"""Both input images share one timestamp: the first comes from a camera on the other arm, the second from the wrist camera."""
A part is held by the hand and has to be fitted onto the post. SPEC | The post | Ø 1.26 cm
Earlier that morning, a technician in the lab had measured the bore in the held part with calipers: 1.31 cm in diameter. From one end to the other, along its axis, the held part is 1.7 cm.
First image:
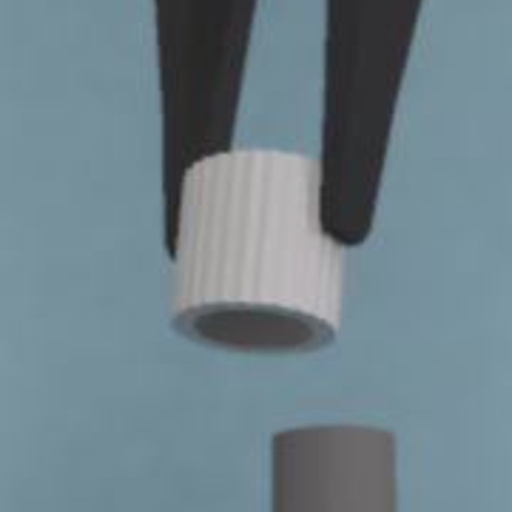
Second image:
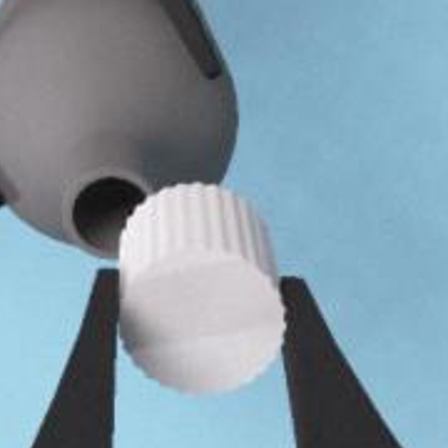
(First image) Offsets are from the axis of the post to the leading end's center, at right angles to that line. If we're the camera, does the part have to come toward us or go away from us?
toward us
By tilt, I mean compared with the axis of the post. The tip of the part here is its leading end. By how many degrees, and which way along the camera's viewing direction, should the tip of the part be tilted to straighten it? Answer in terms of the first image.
3° away from the camera
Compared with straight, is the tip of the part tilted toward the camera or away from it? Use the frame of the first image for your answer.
The tip is tilted 3° toward the camera.
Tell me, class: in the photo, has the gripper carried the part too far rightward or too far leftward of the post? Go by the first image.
It has carried it too far leftward.
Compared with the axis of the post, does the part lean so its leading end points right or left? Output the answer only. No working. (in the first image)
left
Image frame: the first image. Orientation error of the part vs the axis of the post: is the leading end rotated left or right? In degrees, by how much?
5 degrees left
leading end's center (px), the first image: (253, 330)
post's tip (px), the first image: (332, 436)
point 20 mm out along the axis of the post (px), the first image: (330, 247)
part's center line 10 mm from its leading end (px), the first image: (261, 242)
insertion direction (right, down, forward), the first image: [-0.01, 0.99, -0.15]
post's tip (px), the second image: (111, 214)
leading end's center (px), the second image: (195, 251)
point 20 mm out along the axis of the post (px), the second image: (116, 275)
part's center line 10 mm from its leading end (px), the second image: (198, 293)
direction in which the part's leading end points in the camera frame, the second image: [0.10, -0.32, 0.94]
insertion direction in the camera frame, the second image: [0.05, -0.23, 0.97]
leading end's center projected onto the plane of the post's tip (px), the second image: (186, 214)
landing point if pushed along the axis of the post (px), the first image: (253, 446)
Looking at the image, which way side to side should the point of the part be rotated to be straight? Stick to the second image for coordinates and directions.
Left
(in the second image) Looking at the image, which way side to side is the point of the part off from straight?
Right
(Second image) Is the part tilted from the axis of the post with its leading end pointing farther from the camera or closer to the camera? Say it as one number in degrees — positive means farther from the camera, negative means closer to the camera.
-5
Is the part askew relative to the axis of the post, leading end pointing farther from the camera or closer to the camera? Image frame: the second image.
closer
